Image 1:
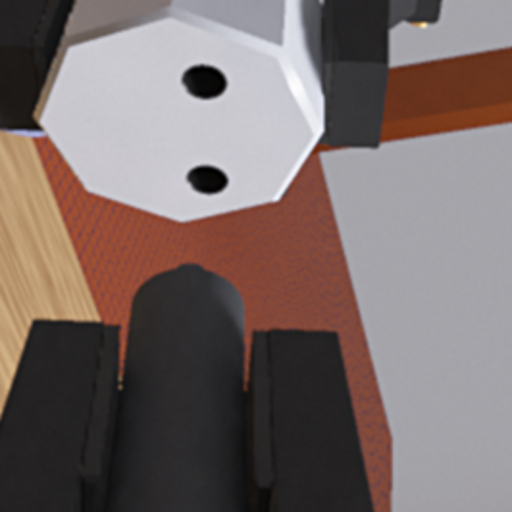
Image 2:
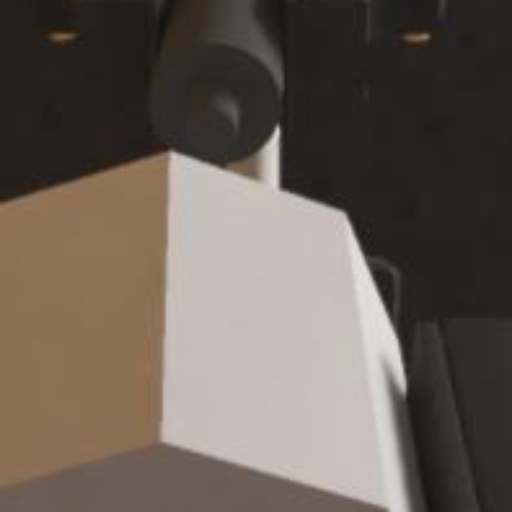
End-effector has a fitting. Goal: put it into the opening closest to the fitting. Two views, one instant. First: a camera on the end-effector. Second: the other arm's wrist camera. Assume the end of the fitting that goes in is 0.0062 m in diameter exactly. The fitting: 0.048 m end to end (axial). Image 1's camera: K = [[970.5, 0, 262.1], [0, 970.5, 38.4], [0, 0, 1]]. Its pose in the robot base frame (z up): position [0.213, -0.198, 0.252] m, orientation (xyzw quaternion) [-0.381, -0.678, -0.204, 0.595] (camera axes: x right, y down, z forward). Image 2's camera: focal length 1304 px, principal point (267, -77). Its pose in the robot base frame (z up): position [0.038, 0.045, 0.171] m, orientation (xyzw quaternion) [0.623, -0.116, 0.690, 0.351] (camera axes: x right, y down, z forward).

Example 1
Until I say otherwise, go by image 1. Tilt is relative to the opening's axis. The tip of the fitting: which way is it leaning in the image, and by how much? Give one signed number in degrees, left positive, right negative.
3°
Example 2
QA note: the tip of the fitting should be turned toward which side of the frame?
Right
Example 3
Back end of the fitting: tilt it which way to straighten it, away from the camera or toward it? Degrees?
Away from the camera, 10°
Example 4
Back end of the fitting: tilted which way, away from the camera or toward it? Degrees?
Toward the camera, 10°
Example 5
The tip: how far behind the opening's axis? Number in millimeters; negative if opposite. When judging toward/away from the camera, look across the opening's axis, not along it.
-4.2
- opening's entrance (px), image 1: (207, 180)
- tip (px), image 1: (189, 277)
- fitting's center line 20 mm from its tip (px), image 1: (183, 378)
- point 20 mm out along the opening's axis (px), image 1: (194, 270)
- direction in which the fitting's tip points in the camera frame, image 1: [-0.03, -0.47, 0.88]
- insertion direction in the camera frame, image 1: [0.06, -0.61, 0.79]
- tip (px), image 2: (211, 131)
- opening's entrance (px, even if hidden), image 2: (216, 244)
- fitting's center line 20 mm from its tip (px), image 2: (221, 64)
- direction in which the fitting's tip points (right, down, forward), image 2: [-0.02, 0.30, -0.95]
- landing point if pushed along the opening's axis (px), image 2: (213, 276)
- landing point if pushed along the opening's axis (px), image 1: (206, 162)
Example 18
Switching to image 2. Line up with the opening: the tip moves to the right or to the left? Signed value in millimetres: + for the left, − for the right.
-0.3
